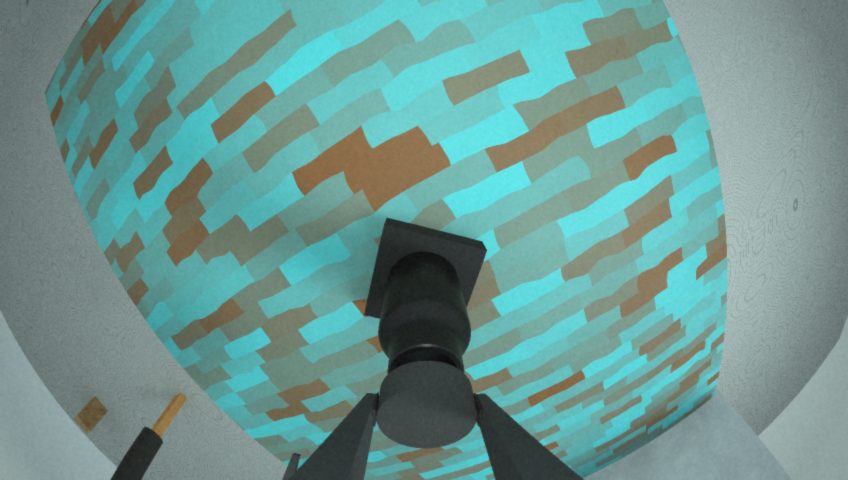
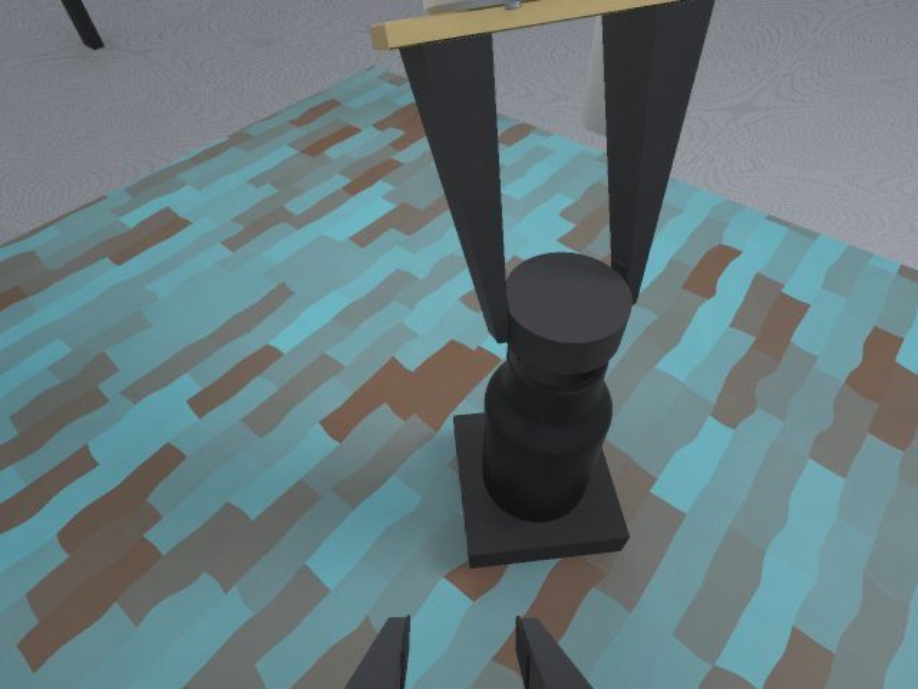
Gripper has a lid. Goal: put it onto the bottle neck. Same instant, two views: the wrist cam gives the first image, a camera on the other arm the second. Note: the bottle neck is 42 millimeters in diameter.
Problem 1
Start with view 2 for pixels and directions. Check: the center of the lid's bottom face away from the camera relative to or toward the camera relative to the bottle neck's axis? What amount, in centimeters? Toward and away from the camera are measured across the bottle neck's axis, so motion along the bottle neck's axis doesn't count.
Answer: Away, 0.02 cm
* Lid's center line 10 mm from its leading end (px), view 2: [564, 309]
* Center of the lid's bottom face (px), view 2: [560, 326]
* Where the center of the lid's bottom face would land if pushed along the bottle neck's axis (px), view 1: [425, 374]
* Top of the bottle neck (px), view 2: [557, 352]
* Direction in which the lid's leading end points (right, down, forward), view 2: [0.02, 0.63, 0.77]
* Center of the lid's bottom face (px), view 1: [426, 394]
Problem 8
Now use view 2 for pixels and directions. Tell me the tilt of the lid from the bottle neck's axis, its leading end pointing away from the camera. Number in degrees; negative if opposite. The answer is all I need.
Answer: 0
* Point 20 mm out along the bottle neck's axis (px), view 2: [563, 320]
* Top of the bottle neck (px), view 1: [426, 374]
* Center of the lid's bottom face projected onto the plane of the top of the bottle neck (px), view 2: [556, 351]
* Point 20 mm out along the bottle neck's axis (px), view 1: [427, 401]
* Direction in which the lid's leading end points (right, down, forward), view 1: [-0.02, -0.32, 0.95]
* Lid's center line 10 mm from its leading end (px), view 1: [426, 408]
